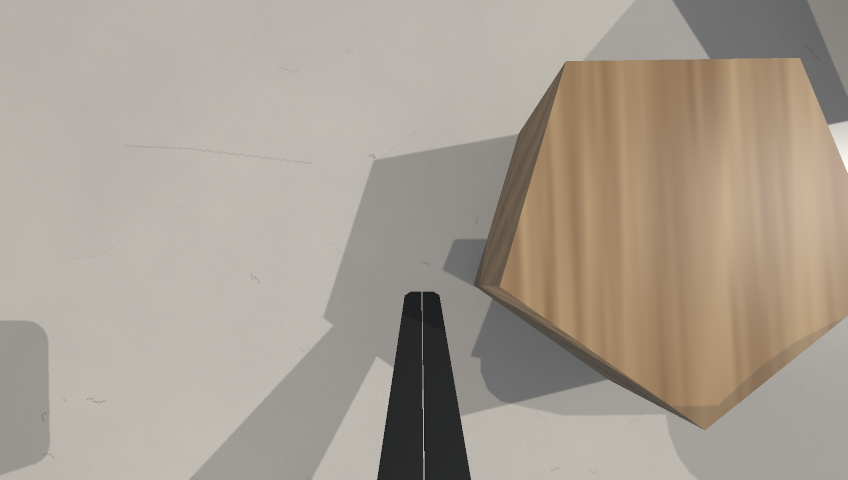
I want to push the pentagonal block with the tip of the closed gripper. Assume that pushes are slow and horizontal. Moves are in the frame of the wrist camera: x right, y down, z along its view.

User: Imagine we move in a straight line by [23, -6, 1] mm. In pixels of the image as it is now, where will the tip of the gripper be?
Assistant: [519, 271]

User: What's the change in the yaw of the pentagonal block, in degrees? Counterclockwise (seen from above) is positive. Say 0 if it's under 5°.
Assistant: 0

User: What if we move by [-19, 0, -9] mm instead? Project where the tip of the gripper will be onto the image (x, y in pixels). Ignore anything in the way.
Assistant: [334, 303]

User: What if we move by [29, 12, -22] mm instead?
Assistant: [576, 376]

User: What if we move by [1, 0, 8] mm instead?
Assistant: [427, 294]

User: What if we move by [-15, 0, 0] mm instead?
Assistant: [356, 298]

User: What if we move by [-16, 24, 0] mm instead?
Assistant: [350, 402]
